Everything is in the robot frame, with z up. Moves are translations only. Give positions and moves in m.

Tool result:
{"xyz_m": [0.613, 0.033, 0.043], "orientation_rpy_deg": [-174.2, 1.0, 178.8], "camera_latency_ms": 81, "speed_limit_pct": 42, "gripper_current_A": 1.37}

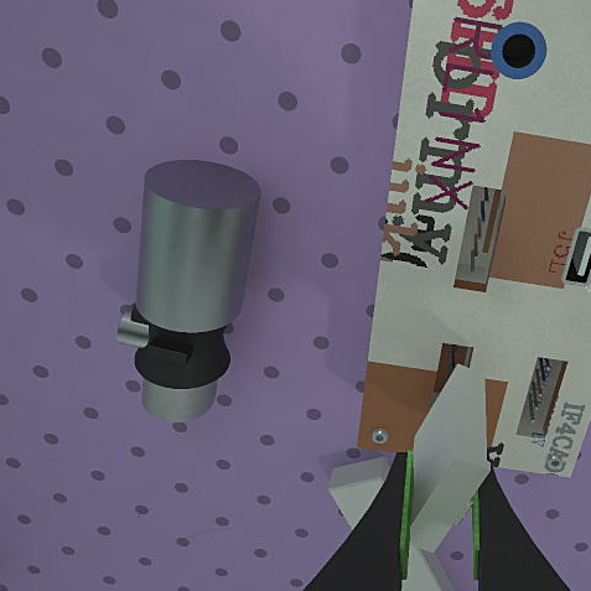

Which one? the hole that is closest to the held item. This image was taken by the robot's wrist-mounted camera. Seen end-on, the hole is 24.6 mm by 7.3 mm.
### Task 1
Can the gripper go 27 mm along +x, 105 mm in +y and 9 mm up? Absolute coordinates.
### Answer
[0.640, 0.138, 0.052]
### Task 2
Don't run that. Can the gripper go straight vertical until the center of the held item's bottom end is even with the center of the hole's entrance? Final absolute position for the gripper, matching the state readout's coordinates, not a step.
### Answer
[0.613, 0.033, 0.036]
